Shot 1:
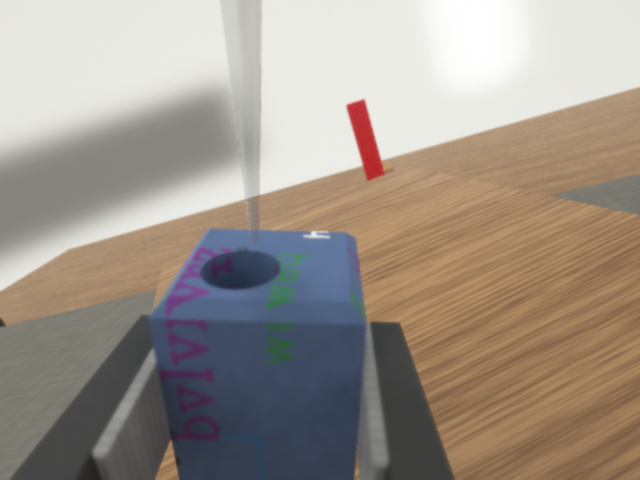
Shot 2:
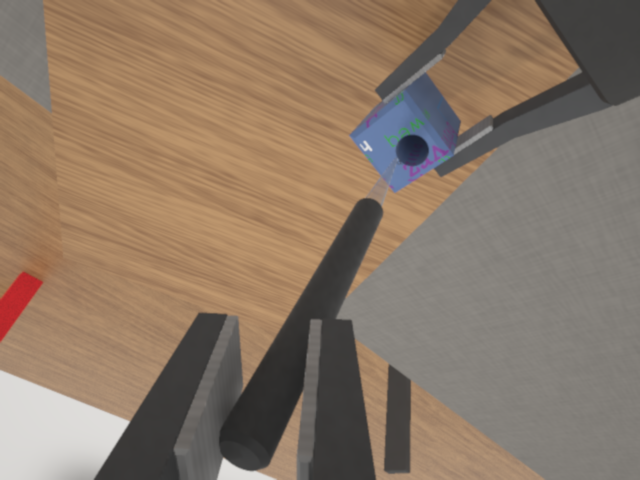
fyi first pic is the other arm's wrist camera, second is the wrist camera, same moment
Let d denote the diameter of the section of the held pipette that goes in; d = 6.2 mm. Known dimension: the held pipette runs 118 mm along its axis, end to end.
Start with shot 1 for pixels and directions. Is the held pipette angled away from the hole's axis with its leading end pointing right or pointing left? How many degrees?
0.0 degrees

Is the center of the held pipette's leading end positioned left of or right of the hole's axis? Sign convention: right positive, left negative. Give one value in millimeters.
2

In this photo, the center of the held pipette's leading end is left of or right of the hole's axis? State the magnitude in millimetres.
2 mm right

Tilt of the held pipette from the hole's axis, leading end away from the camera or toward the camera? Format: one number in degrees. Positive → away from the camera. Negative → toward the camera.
0.0

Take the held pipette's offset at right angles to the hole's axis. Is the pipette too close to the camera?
No.

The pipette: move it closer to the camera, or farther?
Closer
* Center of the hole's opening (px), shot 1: [241, 268]
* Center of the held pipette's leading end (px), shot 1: [254, 241]
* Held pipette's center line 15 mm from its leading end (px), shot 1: [249, 149]
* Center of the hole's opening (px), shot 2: [412, 150]
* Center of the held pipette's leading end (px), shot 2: [396, 159]
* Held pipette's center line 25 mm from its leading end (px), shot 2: [381, 186]
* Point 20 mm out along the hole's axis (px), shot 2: [402, 171]
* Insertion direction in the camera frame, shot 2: [0.33, -0.51, 0.80]
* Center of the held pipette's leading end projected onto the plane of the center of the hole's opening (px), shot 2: [396, 157]
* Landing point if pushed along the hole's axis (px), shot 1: [255, 250]
